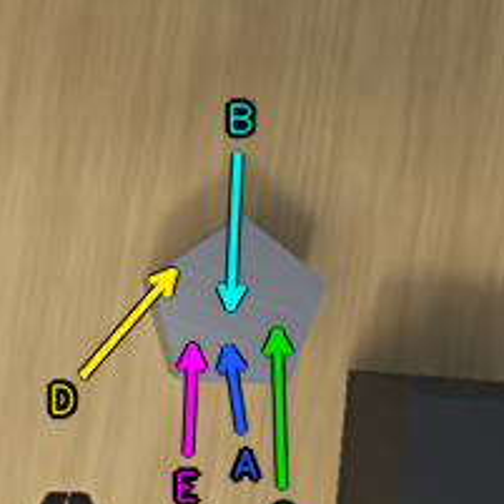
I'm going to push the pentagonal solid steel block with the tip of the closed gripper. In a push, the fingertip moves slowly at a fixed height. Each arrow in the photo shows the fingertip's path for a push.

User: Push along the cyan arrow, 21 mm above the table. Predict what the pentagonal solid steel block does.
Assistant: It slides along with almost no turn.
